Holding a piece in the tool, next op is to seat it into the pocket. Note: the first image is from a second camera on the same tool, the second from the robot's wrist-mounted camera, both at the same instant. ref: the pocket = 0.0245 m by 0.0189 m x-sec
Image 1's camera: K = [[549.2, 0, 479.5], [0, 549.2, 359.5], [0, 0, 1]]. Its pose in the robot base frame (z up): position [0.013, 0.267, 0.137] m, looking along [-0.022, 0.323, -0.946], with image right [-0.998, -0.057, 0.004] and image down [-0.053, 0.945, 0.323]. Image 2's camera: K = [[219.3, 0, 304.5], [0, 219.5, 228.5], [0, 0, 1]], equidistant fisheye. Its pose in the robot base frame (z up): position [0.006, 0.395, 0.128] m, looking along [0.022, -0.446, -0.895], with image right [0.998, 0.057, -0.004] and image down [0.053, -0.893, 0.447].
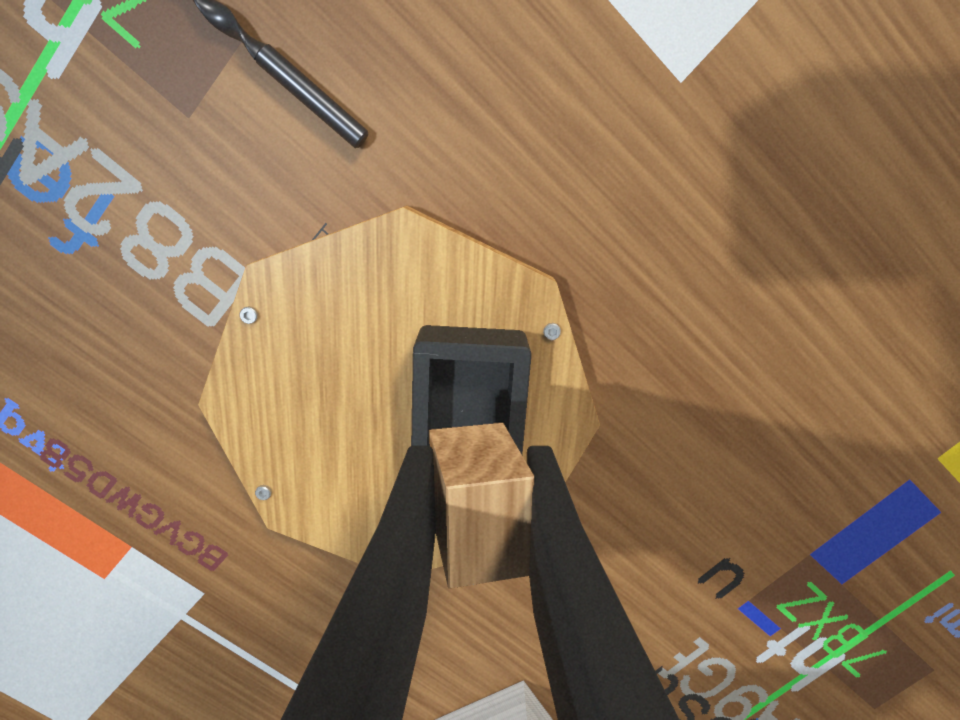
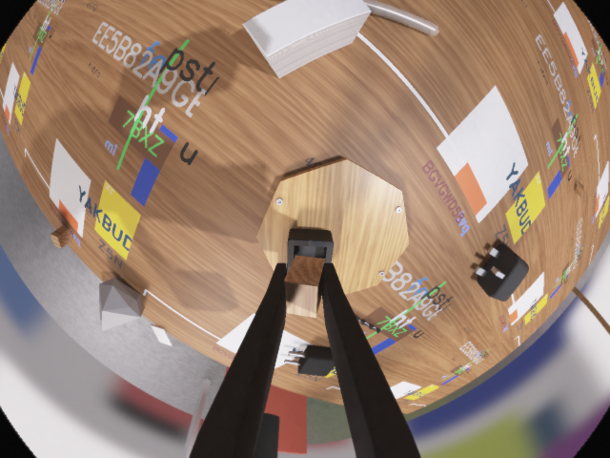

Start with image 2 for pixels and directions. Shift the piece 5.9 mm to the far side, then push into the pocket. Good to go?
No. Tilt the piece's back end 12.1° right, pivoting on its leading end. Turn it 3.3° clockwise, as seen from its back end. Then make that move, and guide it straight in.
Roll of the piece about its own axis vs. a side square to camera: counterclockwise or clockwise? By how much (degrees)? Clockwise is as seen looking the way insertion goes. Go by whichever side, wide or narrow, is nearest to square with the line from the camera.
Counterclockwise, 13.6°
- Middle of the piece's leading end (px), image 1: (466, 470)
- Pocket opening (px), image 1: (469, 410)
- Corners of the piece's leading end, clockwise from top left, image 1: (429, 429), (502, 422), (501, 508), (431, 517)
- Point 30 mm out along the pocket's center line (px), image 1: (466, 480)
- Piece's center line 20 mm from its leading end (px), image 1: (489, 530)
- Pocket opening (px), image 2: (309, 263)
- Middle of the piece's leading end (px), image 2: (310, 273)
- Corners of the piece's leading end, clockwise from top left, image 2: (296, 254), (325, 258), (323, 289), (296, 285)
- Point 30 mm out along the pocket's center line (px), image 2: (309, 299)
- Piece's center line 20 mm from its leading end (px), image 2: (301, 299)
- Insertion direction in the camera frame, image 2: [0.00, -0.45, 0.89]
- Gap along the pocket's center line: 16.6 mm
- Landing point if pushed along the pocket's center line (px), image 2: (309, 255)
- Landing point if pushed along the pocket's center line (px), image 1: (468, 434)
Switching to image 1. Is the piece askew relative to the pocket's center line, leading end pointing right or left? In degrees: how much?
Left, 12.2°
